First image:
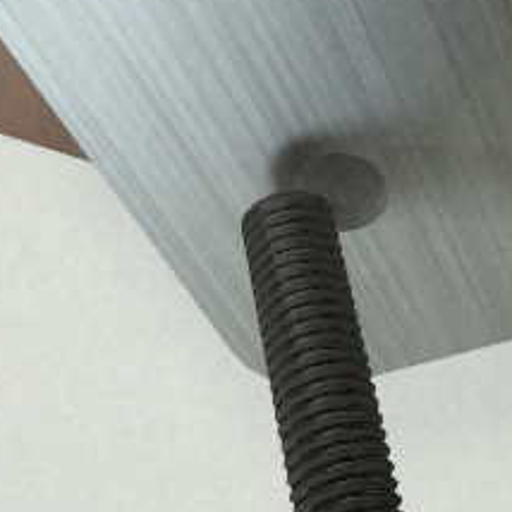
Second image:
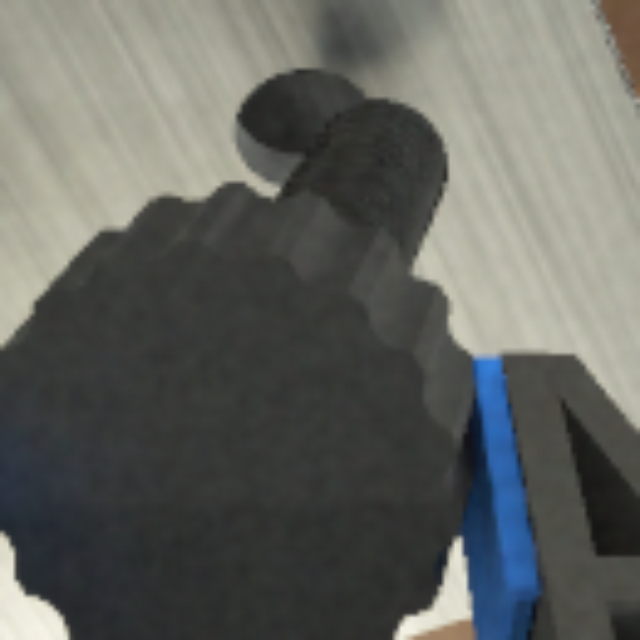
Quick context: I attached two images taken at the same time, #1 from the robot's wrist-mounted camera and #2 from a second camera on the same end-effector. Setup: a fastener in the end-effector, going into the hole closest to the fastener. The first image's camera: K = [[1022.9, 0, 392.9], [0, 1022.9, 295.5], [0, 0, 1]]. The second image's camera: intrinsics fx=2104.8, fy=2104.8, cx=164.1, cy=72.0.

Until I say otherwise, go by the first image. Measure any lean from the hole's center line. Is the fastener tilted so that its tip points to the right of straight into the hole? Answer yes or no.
no

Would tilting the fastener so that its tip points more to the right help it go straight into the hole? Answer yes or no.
yes

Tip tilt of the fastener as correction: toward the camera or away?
As correction, the tip should be tilted 15° away from the camera.
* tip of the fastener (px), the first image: (286, 217)
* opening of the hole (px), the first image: (339, 193)
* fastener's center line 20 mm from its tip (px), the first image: (316, 357)
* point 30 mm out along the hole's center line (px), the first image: (324, 364)
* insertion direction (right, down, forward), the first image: [0.02, -0.68, 0.73]
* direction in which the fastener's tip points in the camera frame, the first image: [-0.22, -0.85, 0.49]
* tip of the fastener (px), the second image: (382, 162)
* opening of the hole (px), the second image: (305, 130)
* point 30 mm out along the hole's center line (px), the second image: (327, 339)
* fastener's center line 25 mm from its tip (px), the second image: (331, 255)
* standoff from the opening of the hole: 5.2 mm
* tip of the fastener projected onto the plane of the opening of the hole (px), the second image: (376, 130)
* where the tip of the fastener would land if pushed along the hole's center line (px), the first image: (290, 191)
